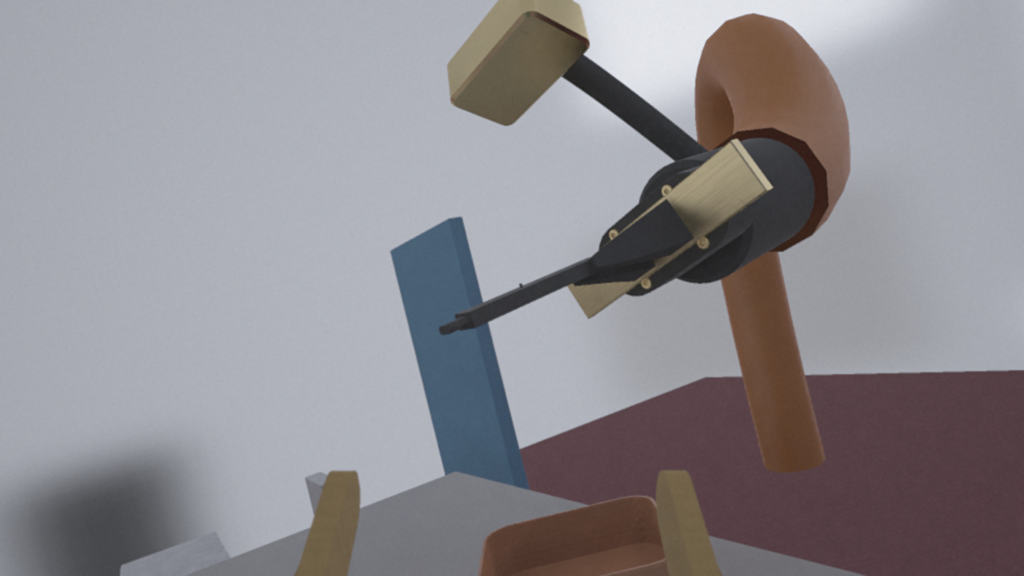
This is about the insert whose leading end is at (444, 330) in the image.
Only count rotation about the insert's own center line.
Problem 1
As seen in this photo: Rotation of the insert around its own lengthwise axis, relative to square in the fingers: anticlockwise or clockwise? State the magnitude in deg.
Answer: 21° clockwise
